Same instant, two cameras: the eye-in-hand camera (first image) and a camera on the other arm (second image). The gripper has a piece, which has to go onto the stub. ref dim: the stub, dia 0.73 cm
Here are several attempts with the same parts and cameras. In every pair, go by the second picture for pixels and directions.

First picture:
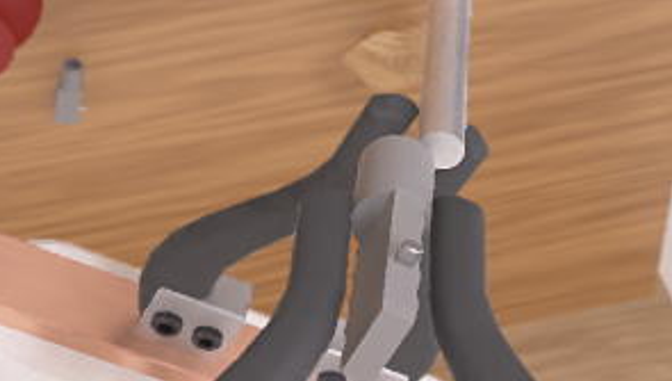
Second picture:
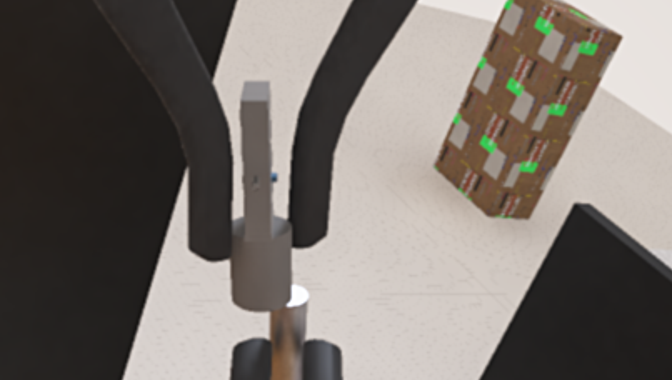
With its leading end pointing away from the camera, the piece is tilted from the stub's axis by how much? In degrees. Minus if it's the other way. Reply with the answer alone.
-5
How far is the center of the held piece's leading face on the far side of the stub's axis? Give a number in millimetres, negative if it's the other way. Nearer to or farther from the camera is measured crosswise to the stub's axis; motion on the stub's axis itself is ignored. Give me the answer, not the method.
-4.2
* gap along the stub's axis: 1.8 mm

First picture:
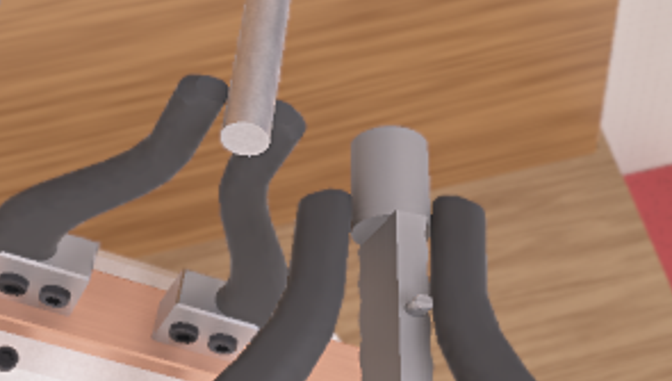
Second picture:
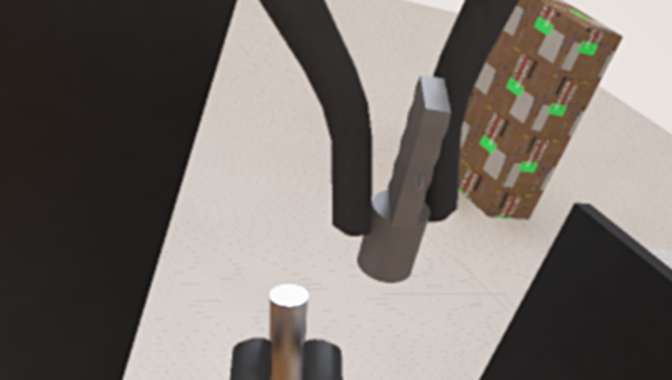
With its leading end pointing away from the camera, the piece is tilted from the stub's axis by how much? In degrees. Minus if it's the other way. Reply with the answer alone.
8
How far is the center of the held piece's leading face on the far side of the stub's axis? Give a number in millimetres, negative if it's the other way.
11.1
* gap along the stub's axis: 1.2 mm

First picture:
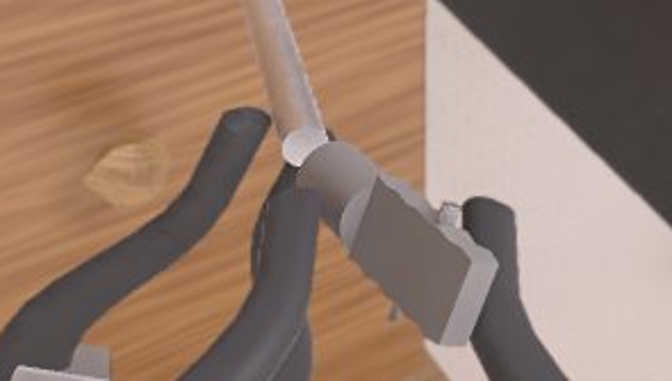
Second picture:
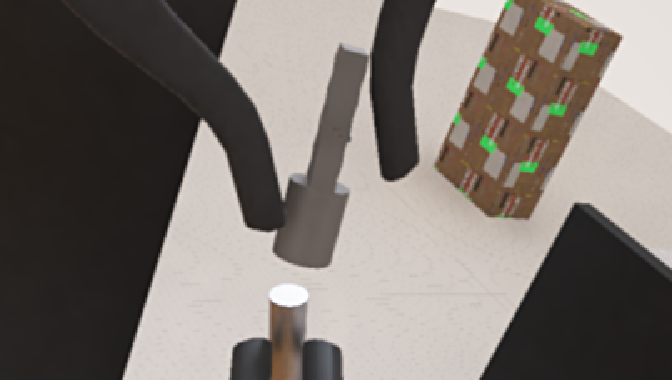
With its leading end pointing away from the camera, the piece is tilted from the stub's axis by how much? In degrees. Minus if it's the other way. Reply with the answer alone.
-13
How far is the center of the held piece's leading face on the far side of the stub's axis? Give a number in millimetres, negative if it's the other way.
0.8
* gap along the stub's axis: 7.9 mm

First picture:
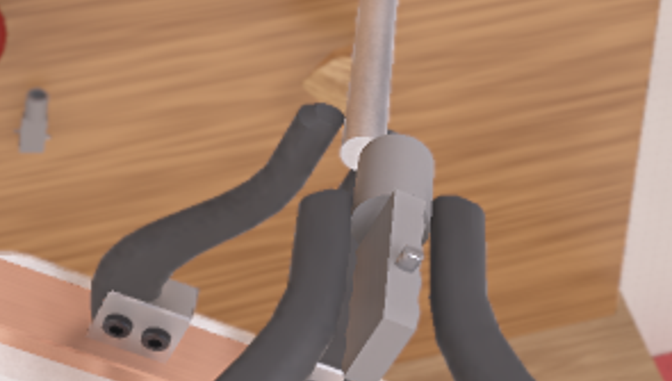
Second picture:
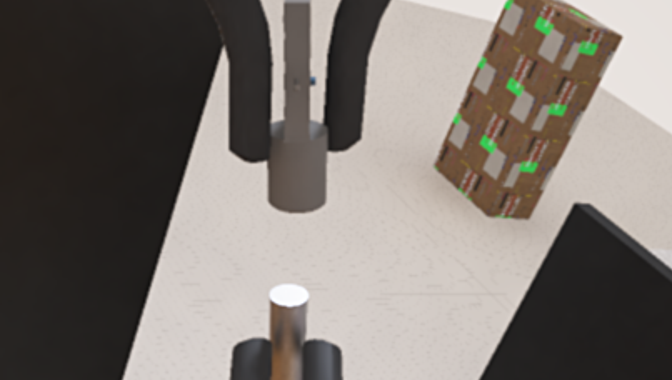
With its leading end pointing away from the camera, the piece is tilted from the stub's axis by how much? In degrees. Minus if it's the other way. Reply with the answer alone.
-1
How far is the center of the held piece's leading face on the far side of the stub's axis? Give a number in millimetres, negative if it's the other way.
11.5
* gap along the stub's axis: 14.2 mm

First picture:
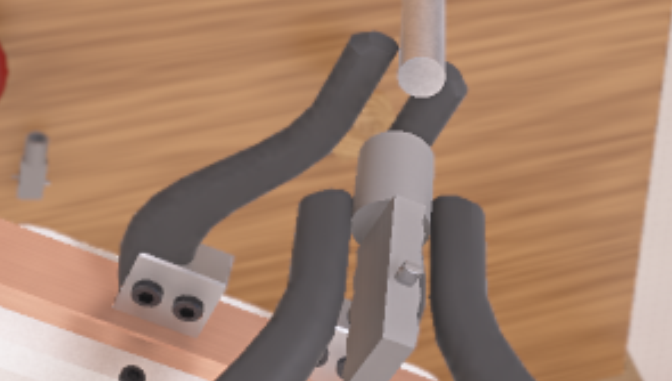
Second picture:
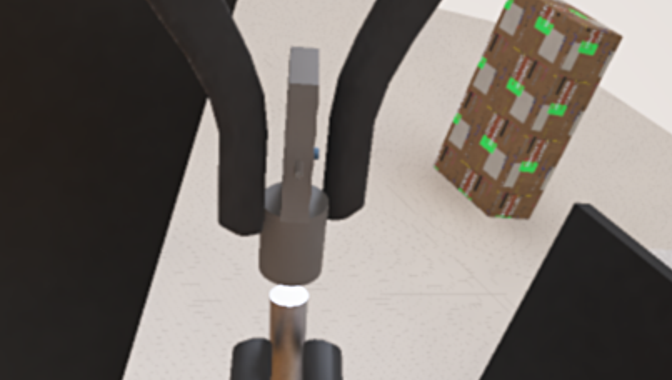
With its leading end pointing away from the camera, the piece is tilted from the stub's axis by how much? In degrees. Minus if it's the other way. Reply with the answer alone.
8
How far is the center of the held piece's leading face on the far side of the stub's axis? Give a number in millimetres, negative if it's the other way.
-8.2
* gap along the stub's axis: 11.0 mm
